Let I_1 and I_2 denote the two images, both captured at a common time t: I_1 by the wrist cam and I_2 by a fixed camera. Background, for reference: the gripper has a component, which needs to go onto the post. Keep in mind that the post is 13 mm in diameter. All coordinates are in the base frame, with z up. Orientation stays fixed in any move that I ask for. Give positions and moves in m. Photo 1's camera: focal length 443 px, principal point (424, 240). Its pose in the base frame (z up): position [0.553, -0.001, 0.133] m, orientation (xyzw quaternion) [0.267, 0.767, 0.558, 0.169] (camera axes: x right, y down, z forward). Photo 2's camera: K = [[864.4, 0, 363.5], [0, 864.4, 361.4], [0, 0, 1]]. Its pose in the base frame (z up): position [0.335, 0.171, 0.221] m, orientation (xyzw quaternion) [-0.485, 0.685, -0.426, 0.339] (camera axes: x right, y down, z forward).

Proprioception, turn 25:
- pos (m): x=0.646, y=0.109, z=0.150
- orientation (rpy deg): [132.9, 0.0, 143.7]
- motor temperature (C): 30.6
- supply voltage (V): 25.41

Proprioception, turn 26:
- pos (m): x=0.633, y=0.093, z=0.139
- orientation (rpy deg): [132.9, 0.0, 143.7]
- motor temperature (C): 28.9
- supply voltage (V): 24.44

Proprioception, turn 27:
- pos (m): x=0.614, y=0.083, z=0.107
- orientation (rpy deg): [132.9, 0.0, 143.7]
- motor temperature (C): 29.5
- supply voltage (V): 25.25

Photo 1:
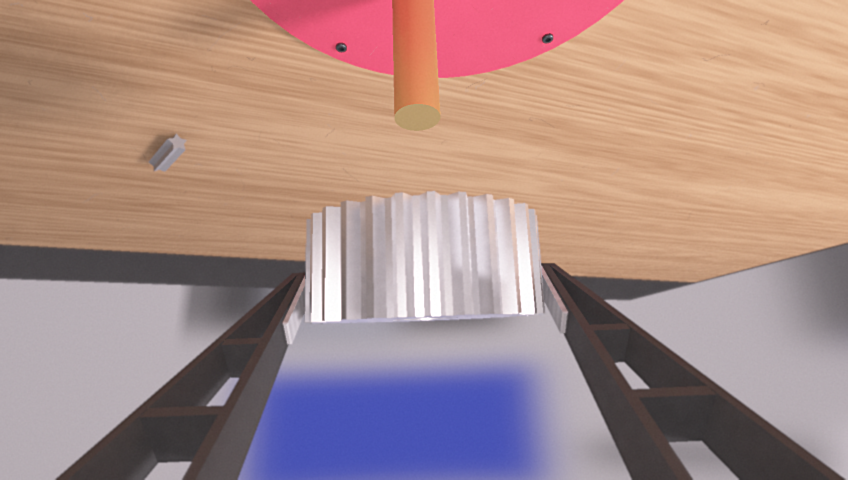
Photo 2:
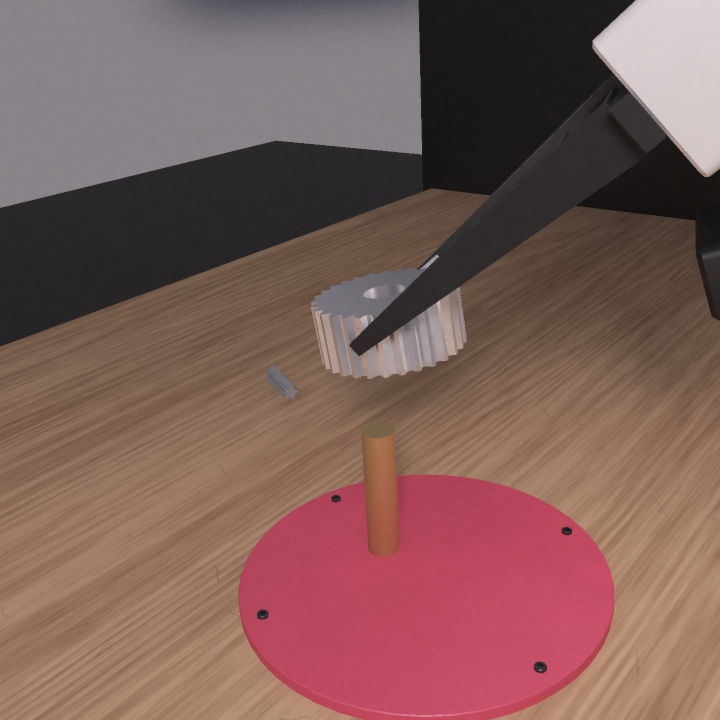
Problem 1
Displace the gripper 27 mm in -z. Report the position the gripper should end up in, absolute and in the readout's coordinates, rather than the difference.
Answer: x=0.614, y=0.083, z=0.080
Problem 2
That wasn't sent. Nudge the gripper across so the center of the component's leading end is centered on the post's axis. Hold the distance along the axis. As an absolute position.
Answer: x=0.619, y=0.089, z=0.107
